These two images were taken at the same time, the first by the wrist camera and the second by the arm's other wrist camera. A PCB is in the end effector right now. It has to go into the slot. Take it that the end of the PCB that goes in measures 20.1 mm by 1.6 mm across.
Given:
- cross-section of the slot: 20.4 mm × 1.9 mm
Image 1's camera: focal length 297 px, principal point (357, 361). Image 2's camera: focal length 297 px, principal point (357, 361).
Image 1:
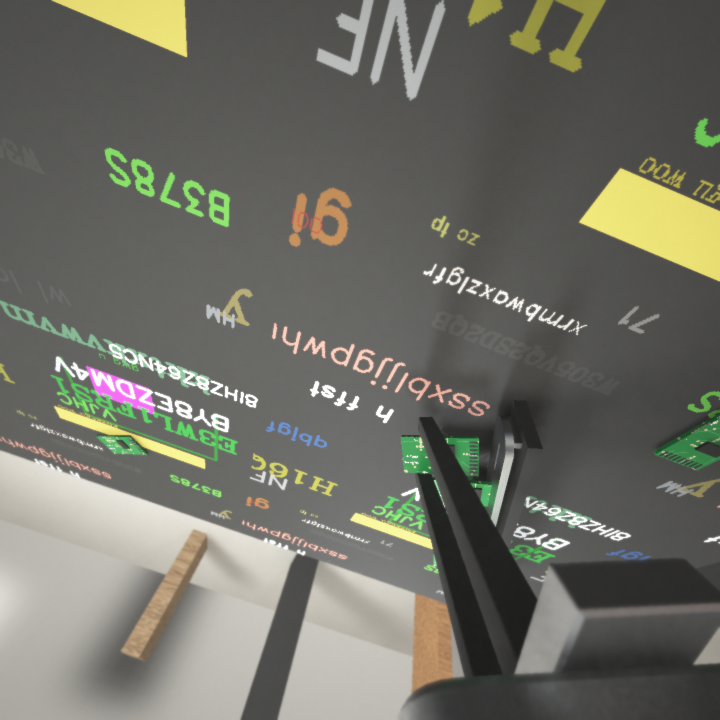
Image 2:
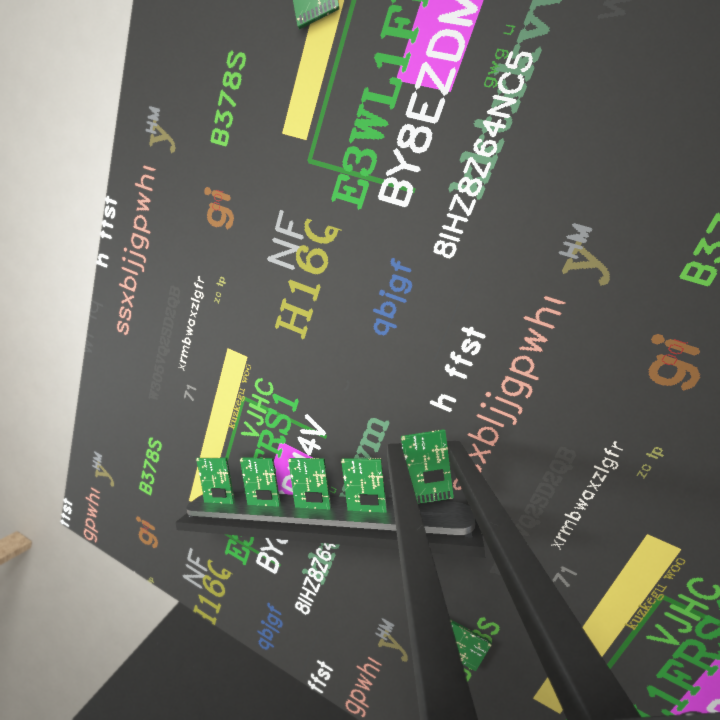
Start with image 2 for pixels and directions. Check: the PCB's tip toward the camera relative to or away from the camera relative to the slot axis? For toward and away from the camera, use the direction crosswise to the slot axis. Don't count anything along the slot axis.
Toward
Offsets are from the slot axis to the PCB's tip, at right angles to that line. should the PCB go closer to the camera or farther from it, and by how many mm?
farther from the camera, 1.8 mm
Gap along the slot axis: 7.8 mm
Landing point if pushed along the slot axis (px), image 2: (433, 516)
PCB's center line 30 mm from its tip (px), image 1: (409, 454)
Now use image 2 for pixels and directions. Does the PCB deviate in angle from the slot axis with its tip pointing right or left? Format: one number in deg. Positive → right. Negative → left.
2
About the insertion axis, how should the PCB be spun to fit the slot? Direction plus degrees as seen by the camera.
CW 16°
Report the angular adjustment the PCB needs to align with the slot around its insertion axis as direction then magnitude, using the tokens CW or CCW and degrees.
CW 16
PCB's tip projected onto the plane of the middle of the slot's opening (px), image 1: (497, 458)
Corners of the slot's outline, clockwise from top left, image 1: (499, 442), (499, 446), (494, 474), (493, 470)
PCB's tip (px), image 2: (431, 500)
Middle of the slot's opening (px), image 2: (427, 513)
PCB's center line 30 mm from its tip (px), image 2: (423, 439)
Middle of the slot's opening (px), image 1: (496, 458)
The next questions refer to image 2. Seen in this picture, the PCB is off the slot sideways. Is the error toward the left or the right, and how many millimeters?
Toward the right, 2.7 mm
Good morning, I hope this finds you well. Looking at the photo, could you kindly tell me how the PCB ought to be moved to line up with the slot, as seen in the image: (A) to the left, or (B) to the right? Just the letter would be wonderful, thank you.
A
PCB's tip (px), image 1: (478, 456)
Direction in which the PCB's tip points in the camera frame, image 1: [0.97, -0.04, -0.25]
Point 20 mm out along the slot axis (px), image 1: (449, 455)
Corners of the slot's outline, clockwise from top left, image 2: (406, 511), (449, 513), (449, 516), (405, 513)
